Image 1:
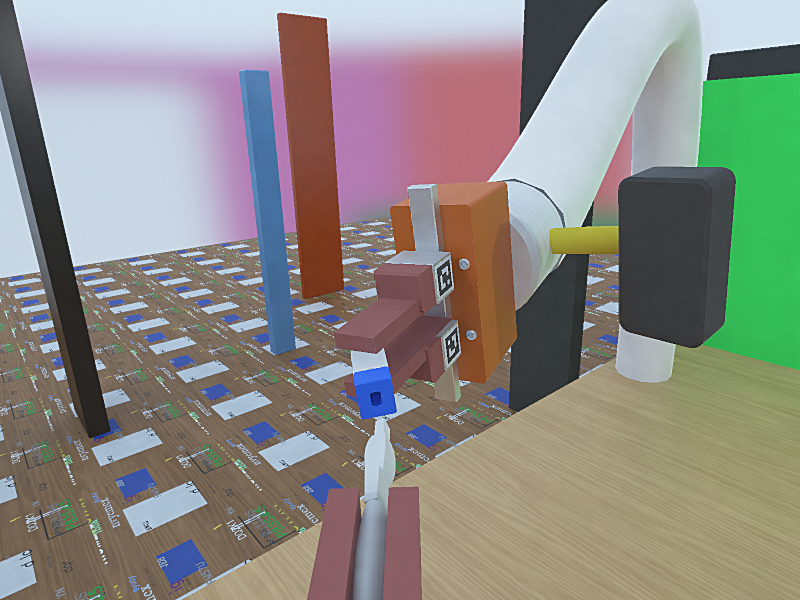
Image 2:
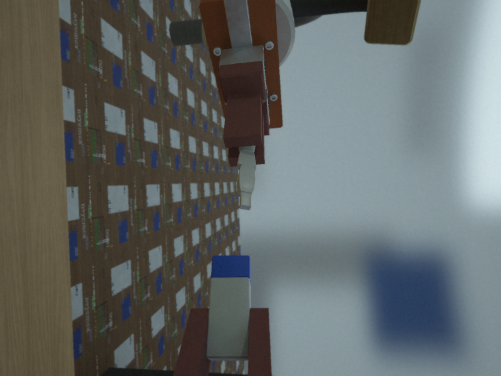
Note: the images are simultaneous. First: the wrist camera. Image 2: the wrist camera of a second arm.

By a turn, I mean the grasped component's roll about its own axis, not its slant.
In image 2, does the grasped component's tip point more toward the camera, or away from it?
Toward
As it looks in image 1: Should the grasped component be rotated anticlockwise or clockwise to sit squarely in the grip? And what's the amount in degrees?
Clockwise, 19°
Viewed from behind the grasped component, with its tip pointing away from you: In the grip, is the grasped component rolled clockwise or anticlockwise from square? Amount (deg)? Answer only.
Anticlockwise, 19°
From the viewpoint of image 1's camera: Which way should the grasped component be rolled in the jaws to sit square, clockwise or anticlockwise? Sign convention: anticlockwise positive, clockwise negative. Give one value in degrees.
-19
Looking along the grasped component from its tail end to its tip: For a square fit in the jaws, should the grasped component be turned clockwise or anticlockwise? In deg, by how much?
Clockwise, 19°
